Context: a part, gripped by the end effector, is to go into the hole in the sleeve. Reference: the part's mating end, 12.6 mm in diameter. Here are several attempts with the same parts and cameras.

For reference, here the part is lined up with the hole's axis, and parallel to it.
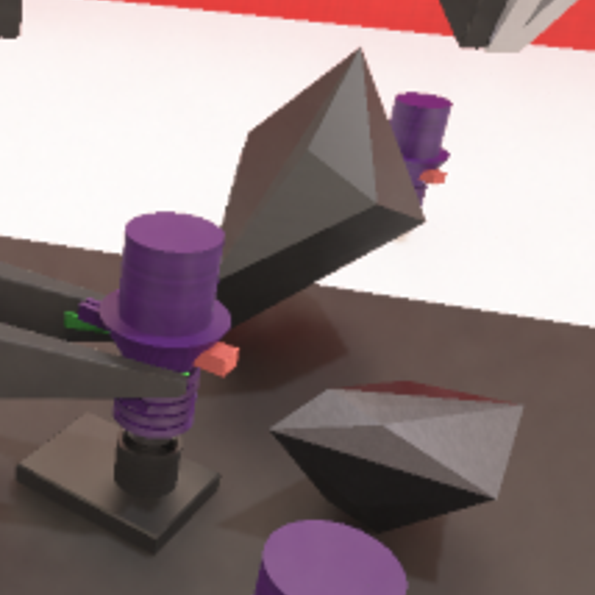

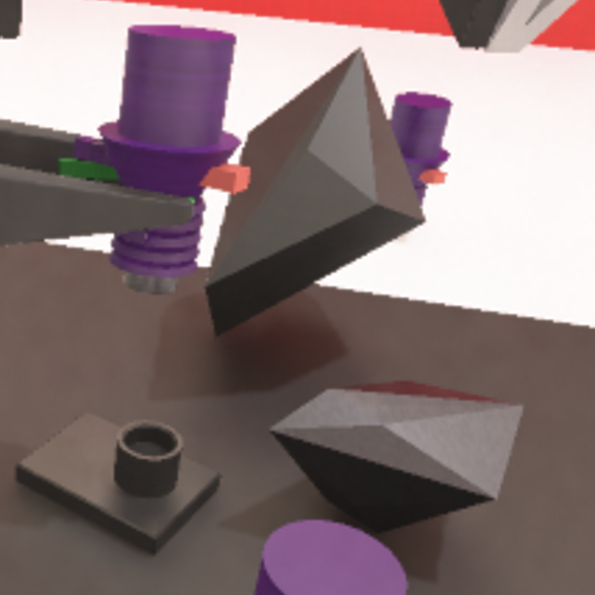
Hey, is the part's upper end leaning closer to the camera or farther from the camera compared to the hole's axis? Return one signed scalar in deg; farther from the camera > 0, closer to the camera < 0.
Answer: +6
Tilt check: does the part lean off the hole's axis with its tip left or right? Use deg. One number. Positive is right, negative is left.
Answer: -1
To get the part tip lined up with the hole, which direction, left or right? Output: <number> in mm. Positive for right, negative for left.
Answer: +4
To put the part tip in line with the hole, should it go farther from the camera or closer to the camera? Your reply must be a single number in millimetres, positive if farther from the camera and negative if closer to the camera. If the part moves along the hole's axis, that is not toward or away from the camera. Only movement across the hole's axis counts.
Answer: +1

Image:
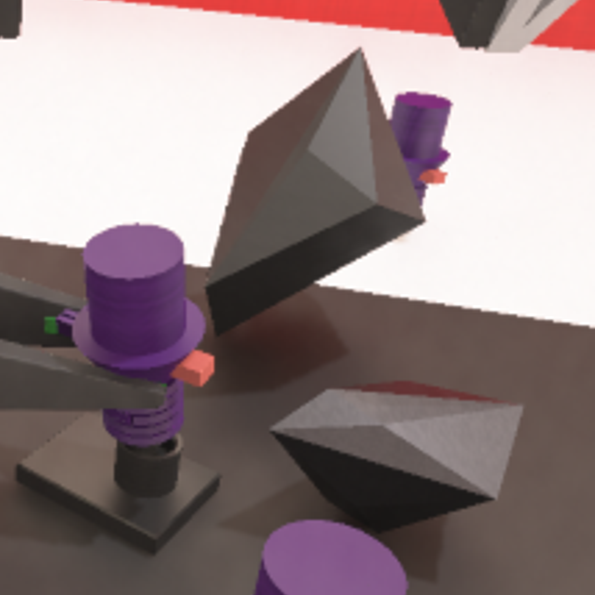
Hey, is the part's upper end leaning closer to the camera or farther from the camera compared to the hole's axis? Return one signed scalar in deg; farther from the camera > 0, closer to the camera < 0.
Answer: -9
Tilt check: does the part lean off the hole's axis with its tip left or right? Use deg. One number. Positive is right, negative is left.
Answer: +7
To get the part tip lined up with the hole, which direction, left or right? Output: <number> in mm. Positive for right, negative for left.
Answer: +2
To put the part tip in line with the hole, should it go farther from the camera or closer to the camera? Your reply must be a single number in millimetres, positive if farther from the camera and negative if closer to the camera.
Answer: 0

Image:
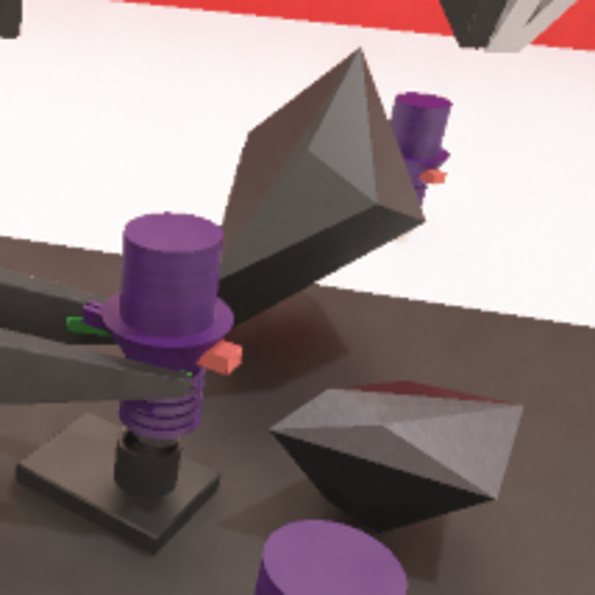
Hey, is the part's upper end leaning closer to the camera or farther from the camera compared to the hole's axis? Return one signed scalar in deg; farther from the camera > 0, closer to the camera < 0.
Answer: 0
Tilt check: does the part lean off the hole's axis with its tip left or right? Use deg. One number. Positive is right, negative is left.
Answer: +2
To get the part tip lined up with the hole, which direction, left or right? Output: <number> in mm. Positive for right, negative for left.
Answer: -2
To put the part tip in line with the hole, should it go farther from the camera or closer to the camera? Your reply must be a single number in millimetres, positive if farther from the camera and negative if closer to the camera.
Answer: 0

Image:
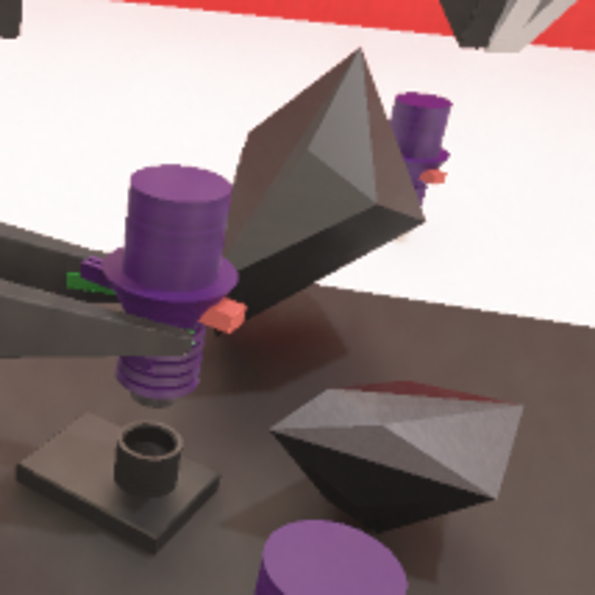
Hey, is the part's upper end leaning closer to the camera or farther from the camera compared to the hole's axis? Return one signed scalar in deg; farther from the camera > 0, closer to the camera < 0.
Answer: 0
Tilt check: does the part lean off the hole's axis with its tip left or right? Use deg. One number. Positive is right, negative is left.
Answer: 0
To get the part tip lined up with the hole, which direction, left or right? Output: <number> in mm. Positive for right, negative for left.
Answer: 0
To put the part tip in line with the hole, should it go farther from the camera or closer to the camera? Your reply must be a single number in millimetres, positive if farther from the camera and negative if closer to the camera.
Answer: 0

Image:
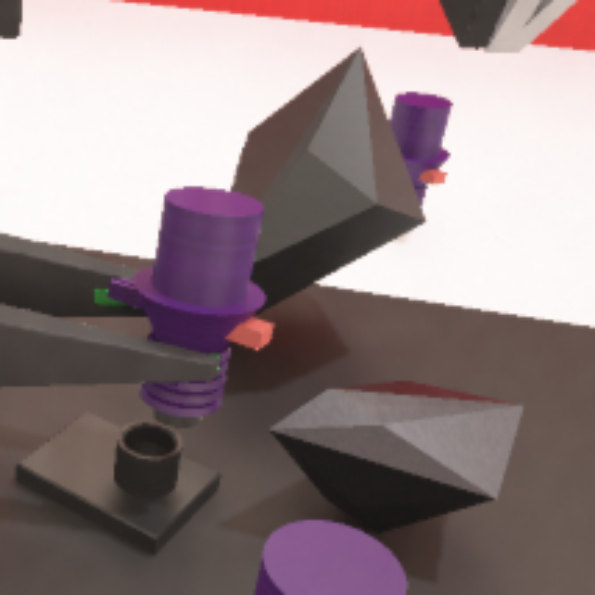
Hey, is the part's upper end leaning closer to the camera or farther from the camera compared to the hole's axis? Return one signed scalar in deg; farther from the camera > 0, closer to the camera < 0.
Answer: +6
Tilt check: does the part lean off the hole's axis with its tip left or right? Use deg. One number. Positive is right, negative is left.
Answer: -2
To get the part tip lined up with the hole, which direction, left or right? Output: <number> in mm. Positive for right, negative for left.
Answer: -6
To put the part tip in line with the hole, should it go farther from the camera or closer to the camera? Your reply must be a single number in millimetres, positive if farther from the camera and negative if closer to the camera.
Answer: 0

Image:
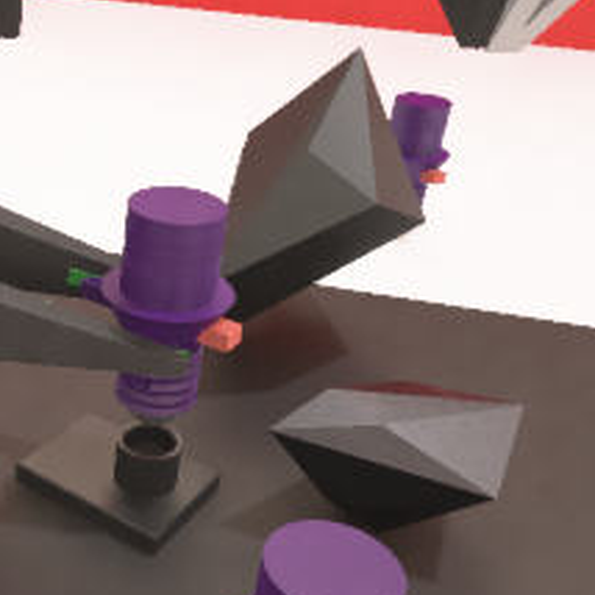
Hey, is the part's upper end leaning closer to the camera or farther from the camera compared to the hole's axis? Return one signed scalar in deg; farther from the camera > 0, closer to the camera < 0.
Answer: 0
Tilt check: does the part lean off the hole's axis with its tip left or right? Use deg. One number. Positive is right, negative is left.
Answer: 0
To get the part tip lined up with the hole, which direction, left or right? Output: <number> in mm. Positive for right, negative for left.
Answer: 0
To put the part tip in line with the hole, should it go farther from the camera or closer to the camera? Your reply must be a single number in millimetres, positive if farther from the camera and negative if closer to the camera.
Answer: 0

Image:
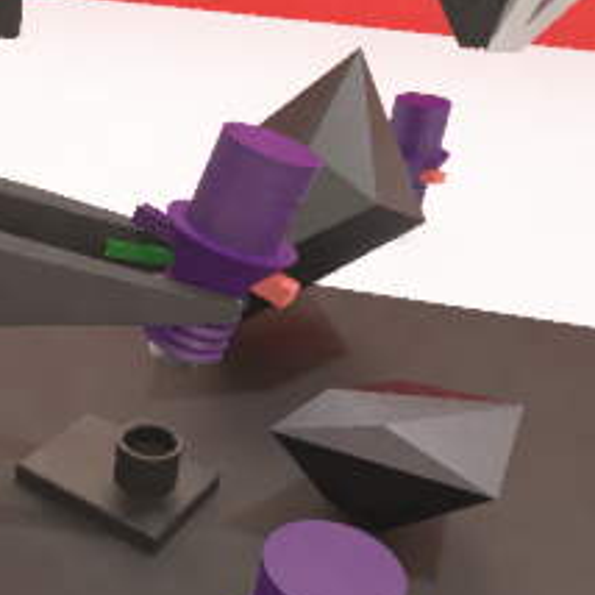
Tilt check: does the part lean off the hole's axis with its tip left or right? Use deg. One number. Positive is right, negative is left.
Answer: -15
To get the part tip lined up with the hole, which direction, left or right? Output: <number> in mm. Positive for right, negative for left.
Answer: -3
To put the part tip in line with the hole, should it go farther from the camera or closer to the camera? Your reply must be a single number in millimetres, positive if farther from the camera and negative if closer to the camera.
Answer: 0
